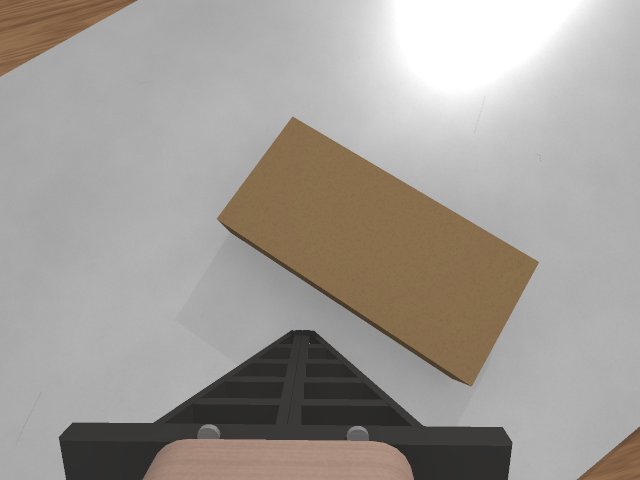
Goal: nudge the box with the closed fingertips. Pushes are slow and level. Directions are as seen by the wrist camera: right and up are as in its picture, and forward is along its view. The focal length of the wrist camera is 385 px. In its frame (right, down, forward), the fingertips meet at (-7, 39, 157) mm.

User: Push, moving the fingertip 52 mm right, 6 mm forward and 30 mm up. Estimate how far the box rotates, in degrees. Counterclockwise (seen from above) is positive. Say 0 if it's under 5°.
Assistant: 33

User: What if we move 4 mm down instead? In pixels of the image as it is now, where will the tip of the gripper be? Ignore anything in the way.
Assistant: (302, 344)
